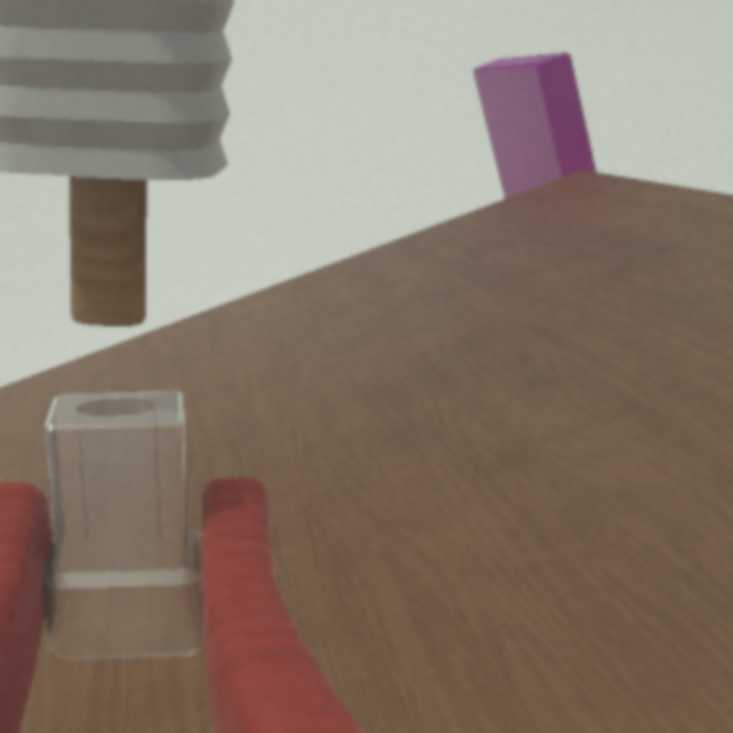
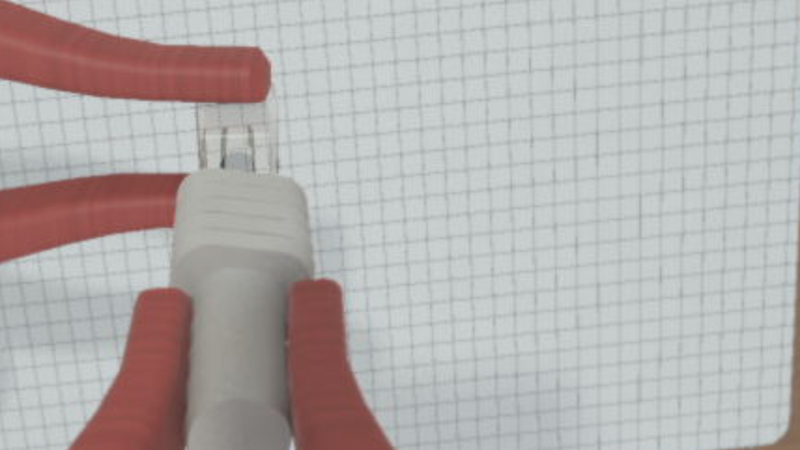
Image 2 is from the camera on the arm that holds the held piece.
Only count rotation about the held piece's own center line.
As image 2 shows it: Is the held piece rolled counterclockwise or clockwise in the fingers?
clockwise

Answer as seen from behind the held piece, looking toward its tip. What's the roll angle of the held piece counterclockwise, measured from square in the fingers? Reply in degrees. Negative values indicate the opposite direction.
-12

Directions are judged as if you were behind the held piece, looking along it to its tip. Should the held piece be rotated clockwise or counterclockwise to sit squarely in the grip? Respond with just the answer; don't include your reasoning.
counterclockwise
